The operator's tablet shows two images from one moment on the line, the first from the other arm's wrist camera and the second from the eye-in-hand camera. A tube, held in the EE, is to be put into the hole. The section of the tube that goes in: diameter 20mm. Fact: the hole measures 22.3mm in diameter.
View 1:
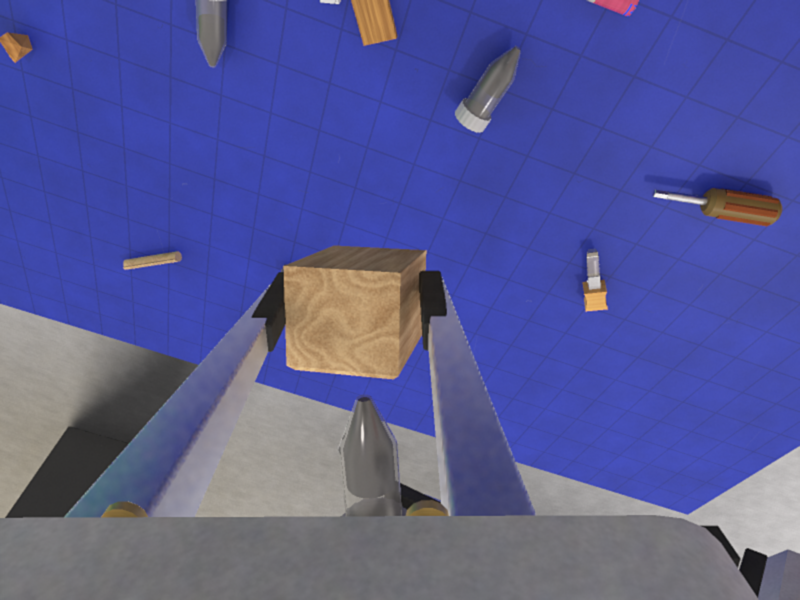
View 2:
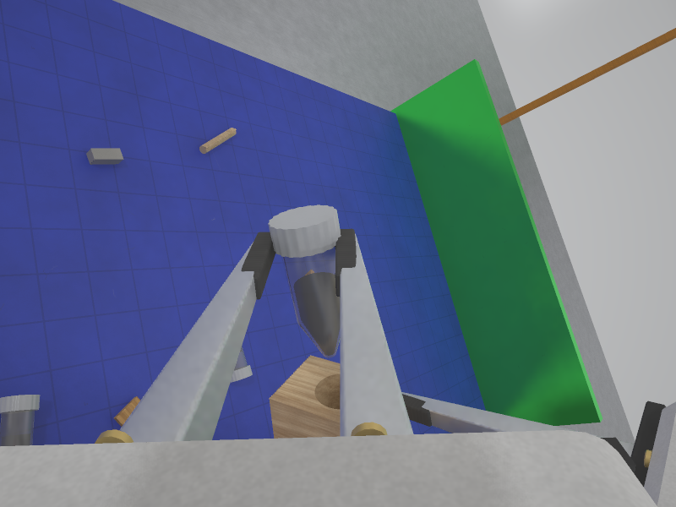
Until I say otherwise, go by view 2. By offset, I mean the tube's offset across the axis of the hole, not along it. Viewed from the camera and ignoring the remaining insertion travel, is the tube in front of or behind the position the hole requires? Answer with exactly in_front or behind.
behind

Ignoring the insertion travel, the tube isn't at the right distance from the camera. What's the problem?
It's too far from the camera.

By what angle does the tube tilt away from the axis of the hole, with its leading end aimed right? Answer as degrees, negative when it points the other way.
7

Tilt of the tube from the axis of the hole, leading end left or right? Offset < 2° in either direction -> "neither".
right

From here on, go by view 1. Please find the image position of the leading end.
(363, 398)

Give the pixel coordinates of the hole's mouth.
(362, 357)

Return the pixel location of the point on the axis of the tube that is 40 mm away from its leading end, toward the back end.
(372, 499)

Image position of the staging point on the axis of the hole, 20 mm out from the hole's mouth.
(362, 416)

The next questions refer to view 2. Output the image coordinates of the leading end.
(329, 354)

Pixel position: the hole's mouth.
(341, 390)

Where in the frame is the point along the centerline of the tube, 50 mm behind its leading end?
(307, 240)

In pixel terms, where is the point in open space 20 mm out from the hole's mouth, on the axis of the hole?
(339, 349)

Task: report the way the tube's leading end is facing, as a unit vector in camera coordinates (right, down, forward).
[0.16, 0.91, 0.38]

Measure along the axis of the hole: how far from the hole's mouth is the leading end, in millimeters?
16 mm

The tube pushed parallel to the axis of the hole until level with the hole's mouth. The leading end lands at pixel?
(331, 385)

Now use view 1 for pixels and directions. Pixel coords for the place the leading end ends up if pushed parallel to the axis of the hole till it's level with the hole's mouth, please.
(364, 351)
